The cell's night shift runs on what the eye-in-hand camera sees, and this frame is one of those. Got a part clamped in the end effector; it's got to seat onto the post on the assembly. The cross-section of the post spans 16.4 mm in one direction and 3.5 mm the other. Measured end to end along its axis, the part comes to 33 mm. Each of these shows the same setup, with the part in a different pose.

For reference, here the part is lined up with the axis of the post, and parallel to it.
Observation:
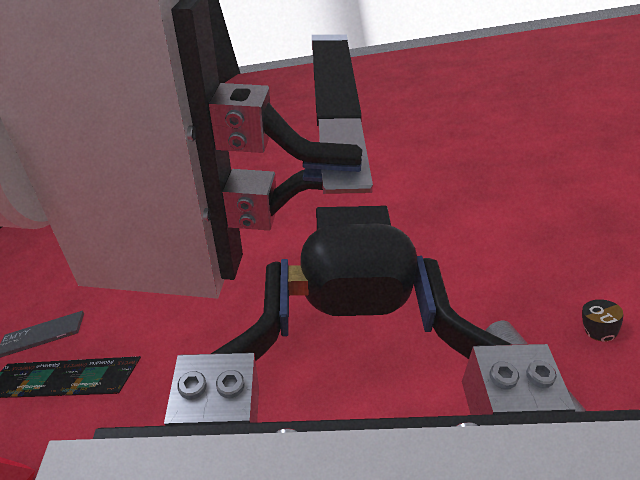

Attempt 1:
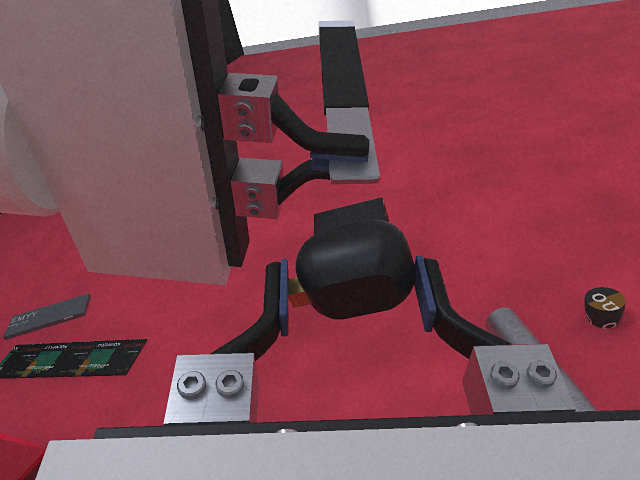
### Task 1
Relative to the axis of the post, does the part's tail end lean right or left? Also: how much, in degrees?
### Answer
left, 1°
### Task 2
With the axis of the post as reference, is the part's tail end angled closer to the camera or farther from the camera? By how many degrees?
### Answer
closer, 1°
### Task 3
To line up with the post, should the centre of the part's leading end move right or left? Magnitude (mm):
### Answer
right, 2.5 mm
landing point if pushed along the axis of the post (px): (347, 182)

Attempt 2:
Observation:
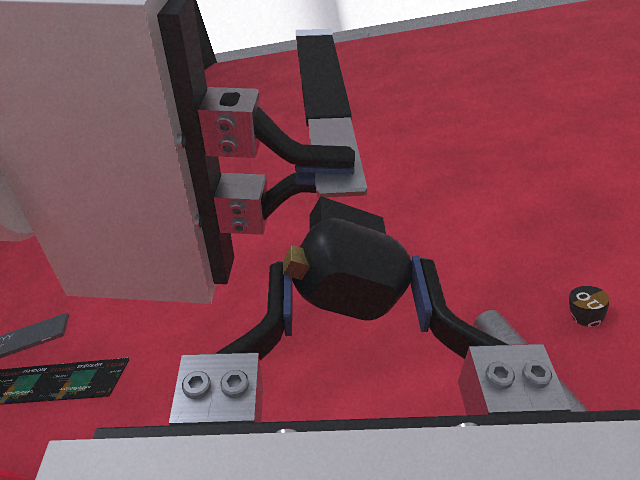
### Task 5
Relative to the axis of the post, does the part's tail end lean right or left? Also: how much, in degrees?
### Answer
left, 3°
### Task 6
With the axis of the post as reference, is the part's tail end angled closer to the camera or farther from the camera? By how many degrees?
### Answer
closer, 2°
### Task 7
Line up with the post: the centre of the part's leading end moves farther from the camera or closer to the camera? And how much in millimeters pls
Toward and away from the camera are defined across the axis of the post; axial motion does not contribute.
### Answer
0.0 mm
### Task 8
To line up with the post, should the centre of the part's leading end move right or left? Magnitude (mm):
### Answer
0.0 mm
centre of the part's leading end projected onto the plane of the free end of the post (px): (342, 194)

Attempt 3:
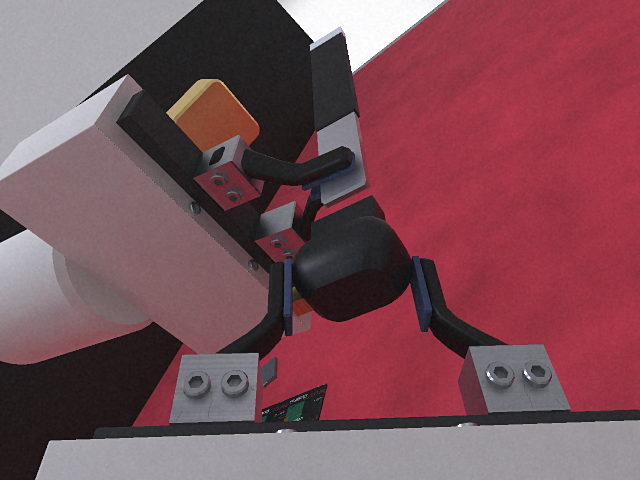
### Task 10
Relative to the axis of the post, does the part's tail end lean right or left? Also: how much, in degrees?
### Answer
left, 1°
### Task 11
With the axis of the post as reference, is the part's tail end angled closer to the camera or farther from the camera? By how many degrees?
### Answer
closer, 2°
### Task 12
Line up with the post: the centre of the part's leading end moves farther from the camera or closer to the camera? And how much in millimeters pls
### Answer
closer, 2.4 mm
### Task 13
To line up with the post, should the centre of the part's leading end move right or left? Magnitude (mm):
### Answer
right, 0.4 mm
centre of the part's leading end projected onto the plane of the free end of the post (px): (345, 202)

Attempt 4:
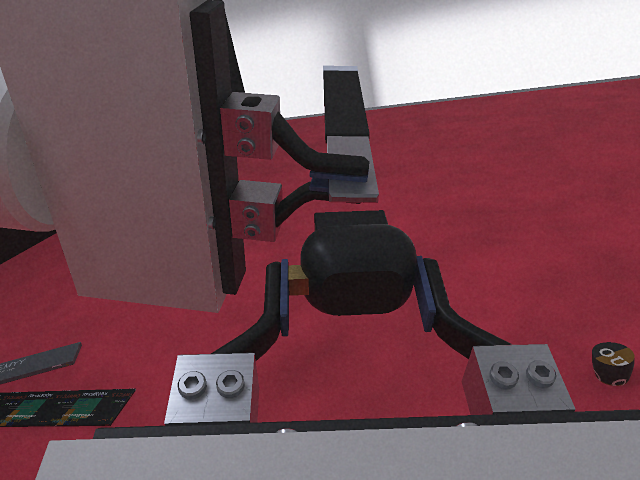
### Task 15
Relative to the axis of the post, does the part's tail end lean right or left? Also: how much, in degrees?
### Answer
right, 3°
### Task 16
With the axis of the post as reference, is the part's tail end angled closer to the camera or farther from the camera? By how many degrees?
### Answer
0°
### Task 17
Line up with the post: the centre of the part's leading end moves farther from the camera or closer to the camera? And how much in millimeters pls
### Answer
closer, 1.0 mm
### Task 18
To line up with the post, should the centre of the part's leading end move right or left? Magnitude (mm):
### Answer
right, 2.3 mm
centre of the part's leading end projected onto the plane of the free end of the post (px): (347, 202)

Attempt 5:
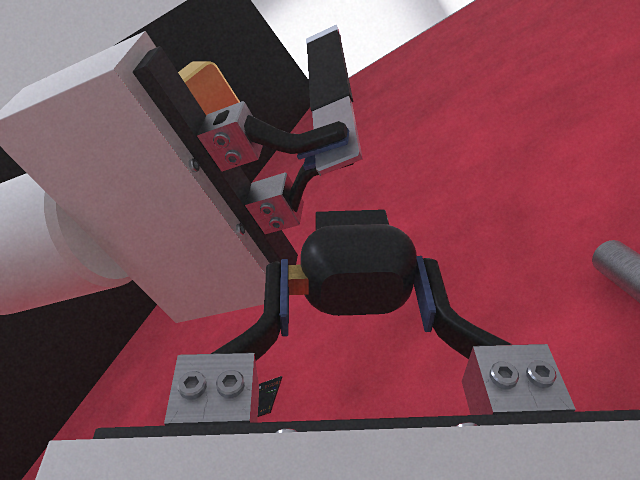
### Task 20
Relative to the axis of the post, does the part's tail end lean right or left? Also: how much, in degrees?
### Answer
right, 1°
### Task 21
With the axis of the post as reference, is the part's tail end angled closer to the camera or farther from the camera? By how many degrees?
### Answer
closer, 3°
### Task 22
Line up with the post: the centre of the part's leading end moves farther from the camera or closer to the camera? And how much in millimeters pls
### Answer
closer, 3.7 mm
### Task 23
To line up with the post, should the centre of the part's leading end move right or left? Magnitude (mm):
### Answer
left, 1.1 mm
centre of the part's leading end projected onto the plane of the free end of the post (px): (343, 173)

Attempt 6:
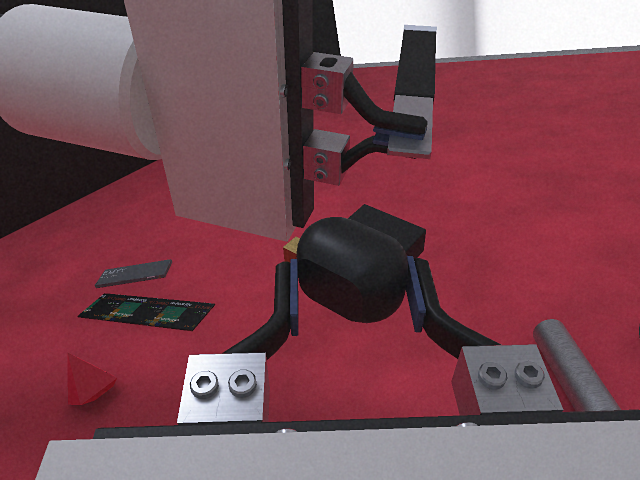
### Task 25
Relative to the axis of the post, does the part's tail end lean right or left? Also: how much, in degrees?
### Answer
left, 28°
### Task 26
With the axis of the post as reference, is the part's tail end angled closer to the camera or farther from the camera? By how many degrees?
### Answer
closer, 1°
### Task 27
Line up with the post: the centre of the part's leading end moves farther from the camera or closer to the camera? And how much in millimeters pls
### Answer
farther, 5.0 mm
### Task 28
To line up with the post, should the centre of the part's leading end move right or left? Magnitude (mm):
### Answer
right, 2.8 mm
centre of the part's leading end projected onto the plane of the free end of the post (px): (402, 142)

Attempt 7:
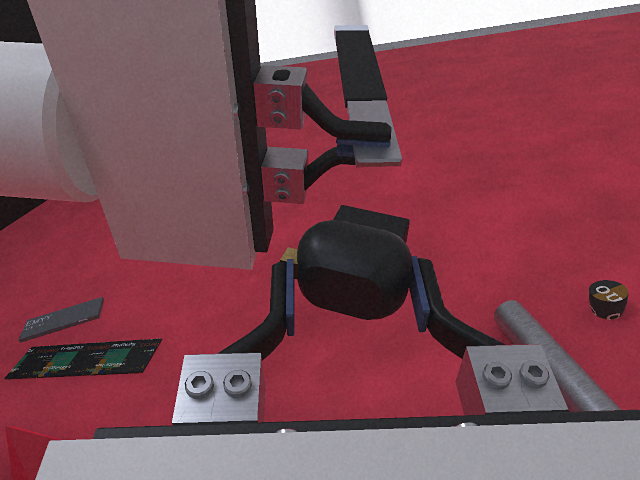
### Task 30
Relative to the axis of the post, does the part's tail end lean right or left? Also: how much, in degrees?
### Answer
left, 20°
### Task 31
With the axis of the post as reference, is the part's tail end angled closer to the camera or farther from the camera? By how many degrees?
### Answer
closer, 9°
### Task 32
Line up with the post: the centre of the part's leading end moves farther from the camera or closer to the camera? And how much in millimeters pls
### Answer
farther, 2.0 mm
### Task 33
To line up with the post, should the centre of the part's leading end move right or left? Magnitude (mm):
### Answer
right, 5.4 mm
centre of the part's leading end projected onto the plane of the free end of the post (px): (363, 162)
